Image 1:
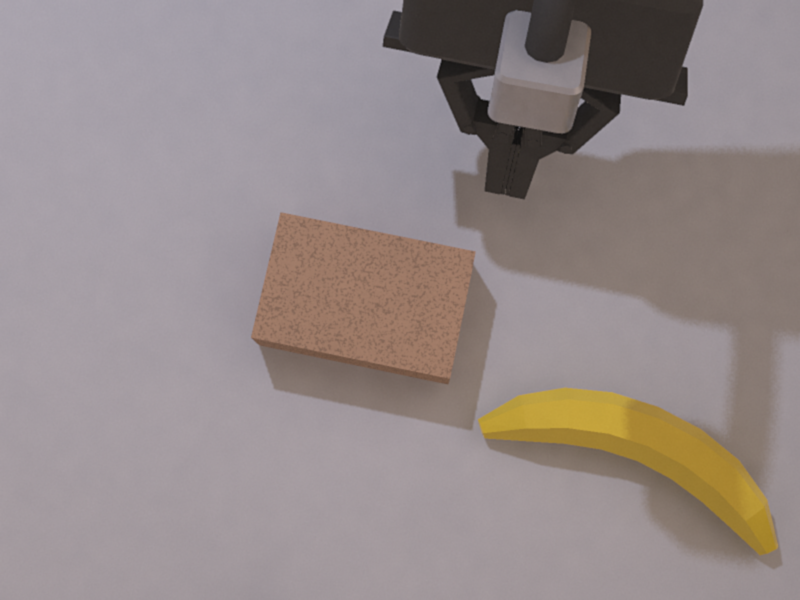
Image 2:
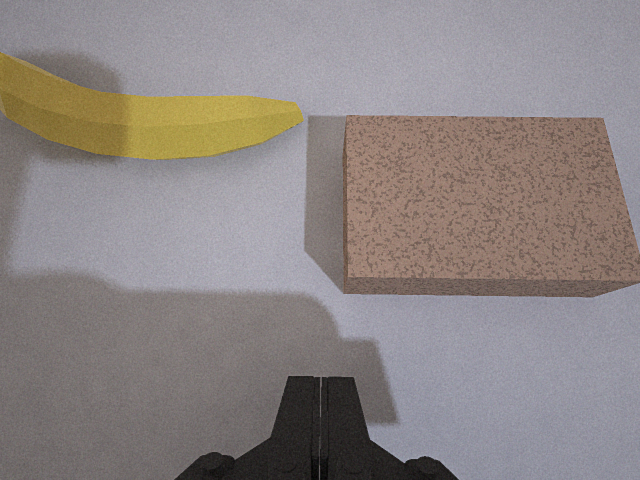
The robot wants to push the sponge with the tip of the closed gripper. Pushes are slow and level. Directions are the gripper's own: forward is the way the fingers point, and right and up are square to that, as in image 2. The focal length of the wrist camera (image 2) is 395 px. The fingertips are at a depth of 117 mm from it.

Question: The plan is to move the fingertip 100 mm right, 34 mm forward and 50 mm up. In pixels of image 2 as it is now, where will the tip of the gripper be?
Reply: [614, 219]

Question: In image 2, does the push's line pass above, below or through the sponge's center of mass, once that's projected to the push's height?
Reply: Below it

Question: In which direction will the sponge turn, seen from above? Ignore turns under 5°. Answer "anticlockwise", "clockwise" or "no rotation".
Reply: anticlockwise

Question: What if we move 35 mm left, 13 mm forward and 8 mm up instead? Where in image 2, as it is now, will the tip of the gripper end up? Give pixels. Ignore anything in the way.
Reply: [213, 353]

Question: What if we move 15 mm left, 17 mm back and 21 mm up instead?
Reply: [258, 373]

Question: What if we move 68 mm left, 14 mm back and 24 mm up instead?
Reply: [47, 351]

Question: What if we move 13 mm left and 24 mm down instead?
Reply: [276, 467]
